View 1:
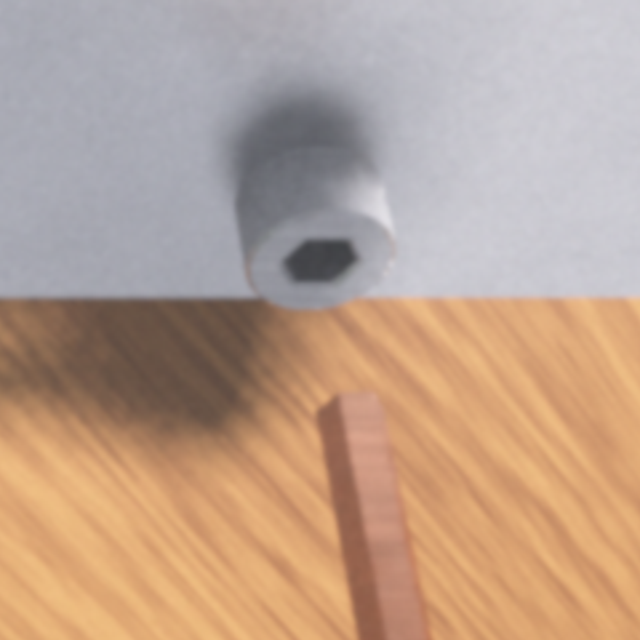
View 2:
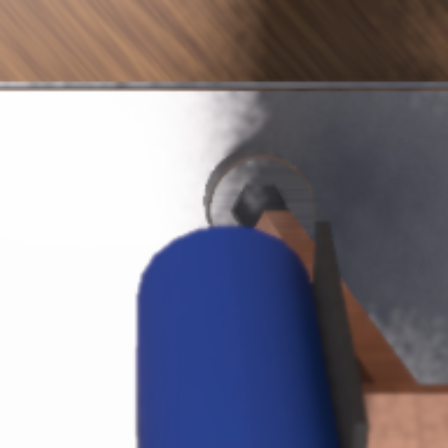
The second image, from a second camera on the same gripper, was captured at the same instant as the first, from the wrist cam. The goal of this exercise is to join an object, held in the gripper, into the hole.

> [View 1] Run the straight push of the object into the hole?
Yes. It's lined up and straight, so slide it straight in.
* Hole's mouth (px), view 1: (320, 264)
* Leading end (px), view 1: (349, 408)
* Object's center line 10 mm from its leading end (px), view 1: (369, 511)
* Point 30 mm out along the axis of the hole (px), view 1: (379, 563)
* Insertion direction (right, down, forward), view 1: [0.00, -0.81, 0.59]
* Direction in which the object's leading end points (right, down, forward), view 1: [0.00, -0.81, 0.59]
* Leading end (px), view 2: (277, 234)
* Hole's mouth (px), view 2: (262, 211)
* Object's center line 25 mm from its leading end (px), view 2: (307, 280)
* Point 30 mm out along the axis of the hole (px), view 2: (293, 258)
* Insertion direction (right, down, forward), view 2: [0.00, 0.07, 1.00]
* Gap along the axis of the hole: 15.3 mm
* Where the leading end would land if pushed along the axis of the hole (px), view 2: (262, 211)
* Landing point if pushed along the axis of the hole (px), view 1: (320, 263)
